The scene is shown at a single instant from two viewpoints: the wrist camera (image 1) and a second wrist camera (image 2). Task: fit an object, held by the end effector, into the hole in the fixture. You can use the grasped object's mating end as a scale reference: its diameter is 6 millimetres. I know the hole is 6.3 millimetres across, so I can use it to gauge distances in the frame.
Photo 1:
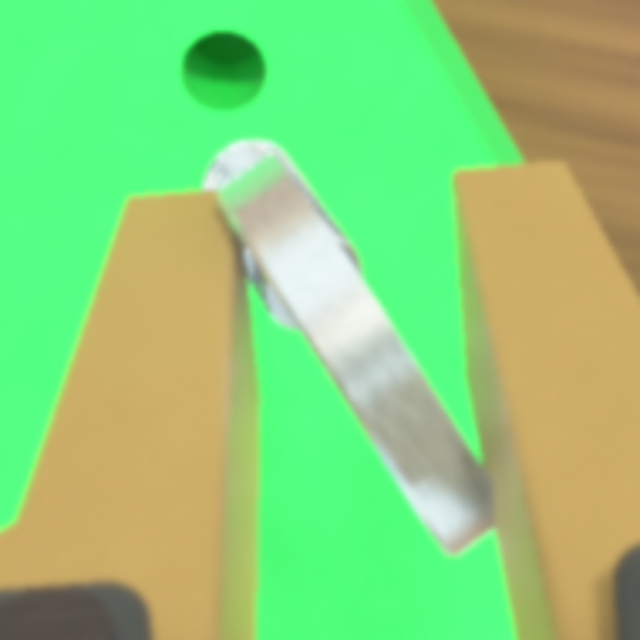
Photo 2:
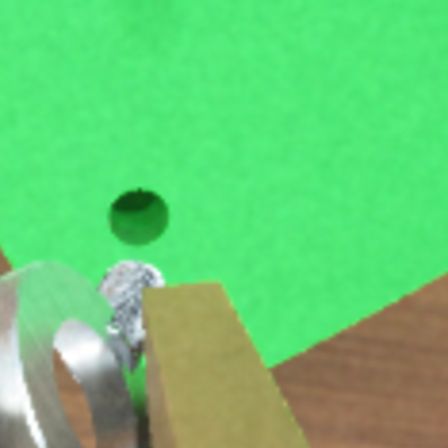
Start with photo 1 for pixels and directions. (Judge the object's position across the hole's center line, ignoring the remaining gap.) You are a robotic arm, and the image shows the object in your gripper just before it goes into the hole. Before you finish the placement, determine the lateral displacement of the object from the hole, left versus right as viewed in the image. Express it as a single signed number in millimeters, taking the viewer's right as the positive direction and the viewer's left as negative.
+1.9 mm
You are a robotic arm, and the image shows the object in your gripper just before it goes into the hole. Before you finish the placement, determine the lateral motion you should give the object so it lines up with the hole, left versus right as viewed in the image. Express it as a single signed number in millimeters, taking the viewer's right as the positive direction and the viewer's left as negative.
-1.9 mm
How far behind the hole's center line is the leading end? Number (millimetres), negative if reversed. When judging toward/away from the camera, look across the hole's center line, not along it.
0.1
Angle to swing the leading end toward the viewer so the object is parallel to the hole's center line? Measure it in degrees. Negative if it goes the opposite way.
1.1
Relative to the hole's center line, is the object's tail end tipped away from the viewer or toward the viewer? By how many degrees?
toward, 1.1°
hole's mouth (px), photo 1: (223, 71)
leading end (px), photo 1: (246, 182)
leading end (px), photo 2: (134, 290)
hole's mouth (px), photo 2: (138, 217)
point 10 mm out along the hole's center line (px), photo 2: (148, 257)
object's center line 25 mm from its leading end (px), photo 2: (56, 436)
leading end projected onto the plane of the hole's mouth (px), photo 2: (119, 215)
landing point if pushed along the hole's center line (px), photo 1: (250, 74)
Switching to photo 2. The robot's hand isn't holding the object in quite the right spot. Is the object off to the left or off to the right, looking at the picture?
It's off to the left.
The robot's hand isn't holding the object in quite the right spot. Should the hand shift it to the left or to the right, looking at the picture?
It should shift it to the right.
